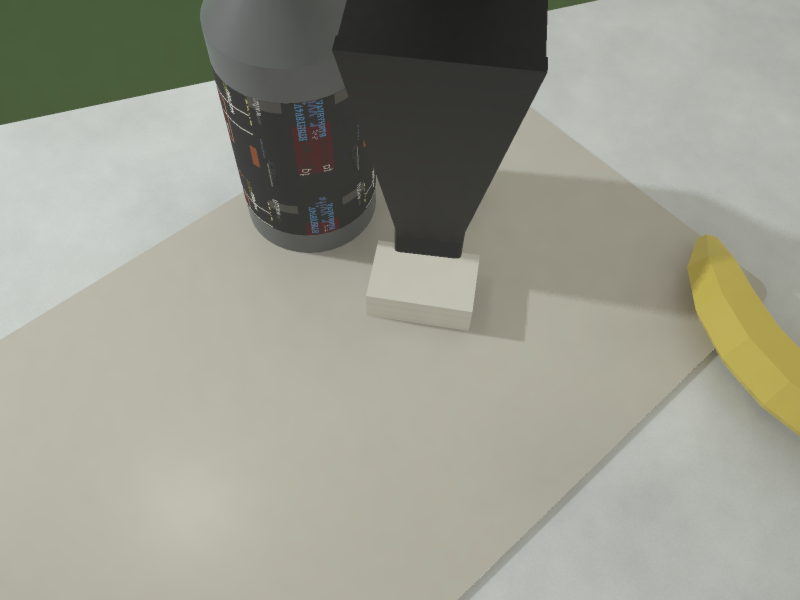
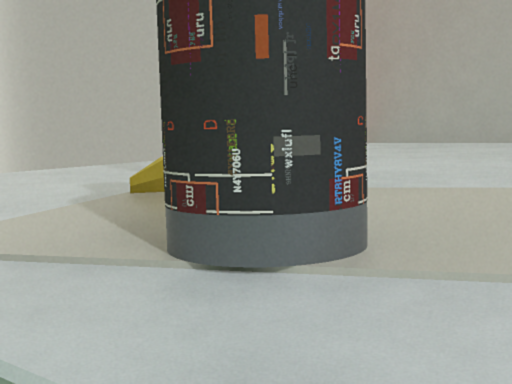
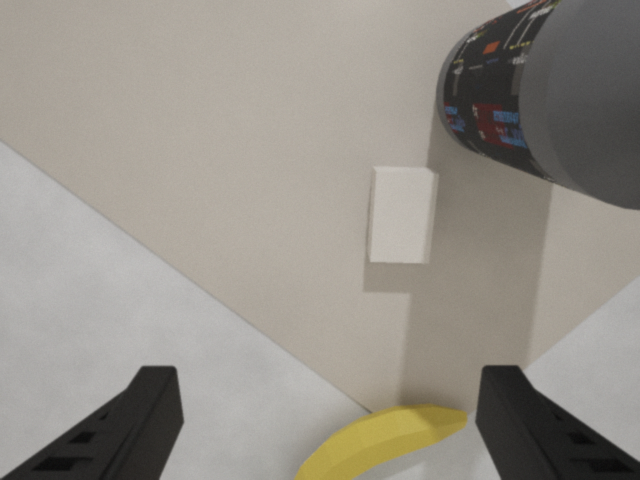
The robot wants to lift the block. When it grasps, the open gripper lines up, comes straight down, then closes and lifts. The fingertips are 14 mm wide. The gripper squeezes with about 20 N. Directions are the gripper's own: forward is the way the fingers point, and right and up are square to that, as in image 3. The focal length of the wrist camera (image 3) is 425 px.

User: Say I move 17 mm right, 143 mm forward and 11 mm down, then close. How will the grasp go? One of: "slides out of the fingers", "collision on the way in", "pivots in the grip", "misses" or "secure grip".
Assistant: collision on the way in

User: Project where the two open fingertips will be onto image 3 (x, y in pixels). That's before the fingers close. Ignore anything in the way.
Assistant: [297, 241] and [420, 240]

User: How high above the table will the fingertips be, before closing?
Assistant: 9 mm
